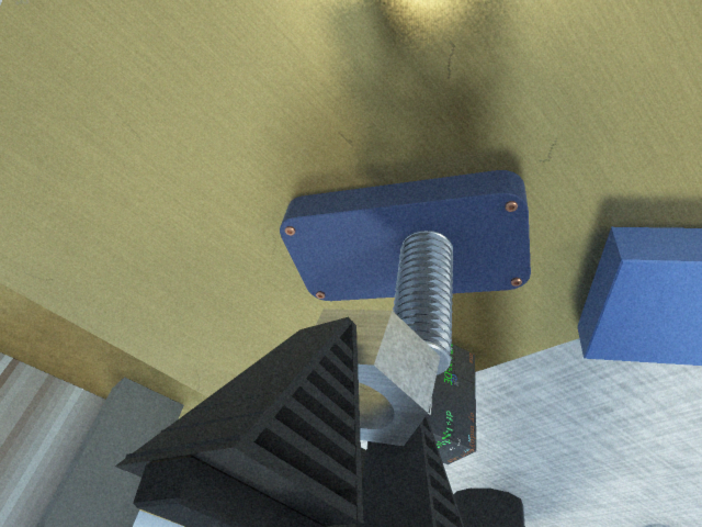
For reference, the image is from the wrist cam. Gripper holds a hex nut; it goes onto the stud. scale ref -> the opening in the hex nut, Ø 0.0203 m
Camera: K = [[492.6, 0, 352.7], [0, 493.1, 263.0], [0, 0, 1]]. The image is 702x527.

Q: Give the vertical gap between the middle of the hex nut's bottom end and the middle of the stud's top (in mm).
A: 12 mm

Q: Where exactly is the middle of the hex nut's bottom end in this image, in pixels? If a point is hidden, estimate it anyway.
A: [372, 351]

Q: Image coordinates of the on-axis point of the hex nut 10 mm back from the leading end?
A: [361, 381]

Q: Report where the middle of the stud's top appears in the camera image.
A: [418, 361]

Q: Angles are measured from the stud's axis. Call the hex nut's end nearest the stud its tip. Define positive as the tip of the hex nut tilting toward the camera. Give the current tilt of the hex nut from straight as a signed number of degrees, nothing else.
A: -4

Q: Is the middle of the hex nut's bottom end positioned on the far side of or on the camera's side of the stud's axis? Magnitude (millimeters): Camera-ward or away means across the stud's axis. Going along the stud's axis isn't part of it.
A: camera's side, 20 mm

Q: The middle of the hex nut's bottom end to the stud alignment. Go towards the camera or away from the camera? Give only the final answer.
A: away

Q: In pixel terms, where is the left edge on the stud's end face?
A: [389, 357]

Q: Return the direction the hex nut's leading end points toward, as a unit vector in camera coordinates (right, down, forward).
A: [0.29, -0.64, 0.71]

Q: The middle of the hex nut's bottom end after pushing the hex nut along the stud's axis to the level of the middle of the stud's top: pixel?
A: [377, 317]

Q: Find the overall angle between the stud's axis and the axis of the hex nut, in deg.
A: 9°
